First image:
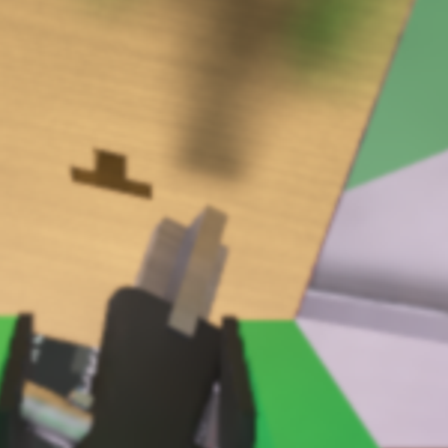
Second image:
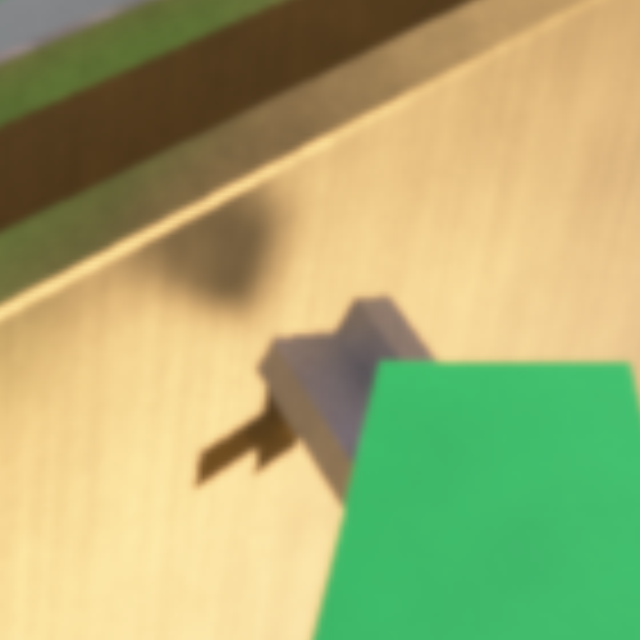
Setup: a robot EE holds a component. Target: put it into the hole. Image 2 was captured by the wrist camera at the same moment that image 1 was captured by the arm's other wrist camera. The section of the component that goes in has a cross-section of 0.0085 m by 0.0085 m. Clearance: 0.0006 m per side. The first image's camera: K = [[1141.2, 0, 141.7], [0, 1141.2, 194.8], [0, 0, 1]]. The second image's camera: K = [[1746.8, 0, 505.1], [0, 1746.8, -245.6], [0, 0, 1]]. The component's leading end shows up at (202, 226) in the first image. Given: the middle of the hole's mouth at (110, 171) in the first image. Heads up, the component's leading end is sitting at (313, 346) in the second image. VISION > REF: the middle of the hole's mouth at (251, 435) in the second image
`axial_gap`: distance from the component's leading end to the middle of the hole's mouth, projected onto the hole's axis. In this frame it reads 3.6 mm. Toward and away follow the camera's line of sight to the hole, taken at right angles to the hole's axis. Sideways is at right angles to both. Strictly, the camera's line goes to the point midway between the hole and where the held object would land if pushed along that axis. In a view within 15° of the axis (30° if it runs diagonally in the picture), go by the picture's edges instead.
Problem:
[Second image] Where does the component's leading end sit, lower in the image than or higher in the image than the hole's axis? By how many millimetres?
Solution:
6.8 mm higher
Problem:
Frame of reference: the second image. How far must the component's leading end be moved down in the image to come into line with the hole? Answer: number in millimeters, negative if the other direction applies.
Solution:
6.8
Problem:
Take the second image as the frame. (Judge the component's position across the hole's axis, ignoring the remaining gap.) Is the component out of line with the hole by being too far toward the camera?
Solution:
Yes
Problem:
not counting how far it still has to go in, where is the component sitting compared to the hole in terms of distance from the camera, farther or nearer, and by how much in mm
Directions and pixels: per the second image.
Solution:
nearer, 9.2 mm
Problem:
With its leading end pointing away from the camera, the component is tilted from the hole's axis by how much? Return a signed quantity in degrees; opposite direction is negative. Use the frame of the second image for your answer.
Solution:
4
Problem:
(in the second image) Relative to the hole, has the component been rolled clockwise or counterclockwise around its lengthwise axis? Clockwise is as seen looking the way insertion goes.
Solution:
clockwise
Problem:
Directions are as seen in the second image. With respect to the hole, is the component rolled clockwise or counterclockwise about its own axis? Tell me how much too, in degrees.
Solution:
20 degrees clockwise
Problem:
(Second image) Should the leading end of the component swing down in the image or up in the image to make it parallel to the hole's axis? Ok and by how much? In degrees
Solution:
11 degrees down
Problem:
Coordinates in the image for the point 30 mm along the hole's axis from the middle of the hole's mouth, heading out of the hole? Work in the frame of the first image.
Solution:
(34, 426)
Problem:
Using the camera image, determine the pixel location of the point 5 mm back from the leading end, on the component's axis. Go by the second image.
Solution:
(350, 402)
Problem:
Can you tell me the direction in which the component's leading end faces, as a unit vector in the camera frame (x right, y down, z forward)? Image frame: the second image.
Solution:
[-0.56, -0.51, 0.66]
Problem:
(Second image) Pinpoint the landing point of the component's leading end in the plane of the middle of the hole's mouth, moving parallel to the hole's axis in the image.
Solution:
(277, 312)
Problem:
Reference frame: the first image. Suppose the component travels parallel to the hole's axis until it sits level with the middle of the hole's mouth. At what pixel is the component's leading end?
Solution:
(209, 197)
